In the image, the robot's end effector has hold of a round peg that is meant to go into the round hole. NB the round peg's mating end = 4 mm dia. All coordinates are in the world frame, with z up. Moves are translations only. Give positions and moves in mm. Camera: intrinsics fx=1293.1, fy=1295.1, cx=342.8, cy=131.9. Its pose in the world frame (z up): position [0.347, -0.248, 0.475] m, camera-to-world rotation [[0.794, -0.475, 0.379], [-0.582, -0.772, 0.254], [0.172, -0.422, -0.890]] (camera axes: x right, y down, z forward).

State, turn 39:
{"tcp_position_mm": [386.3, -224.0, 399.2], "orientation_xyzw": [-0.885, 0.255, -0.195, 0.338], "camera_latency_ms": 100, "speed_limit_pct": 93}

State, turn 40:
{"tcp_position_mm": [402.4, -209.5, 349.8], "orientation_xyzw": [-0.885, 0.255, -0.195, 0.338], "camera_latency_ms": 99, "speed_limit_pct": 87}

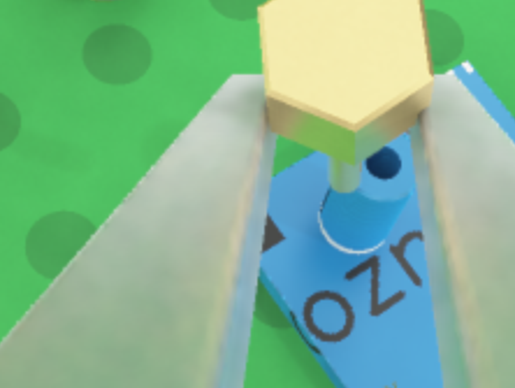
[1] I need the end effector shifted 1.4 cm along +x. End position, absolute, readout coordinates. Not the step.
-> [416.4, -209.5, 349.8]
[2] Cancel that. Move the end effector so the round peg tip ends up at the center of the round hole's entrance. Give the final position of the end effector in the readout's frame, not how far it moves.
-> [410.5, -208.9, 343.6]
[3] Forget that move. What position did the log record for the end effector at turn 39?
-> [386.3, -224.0, 399.2]
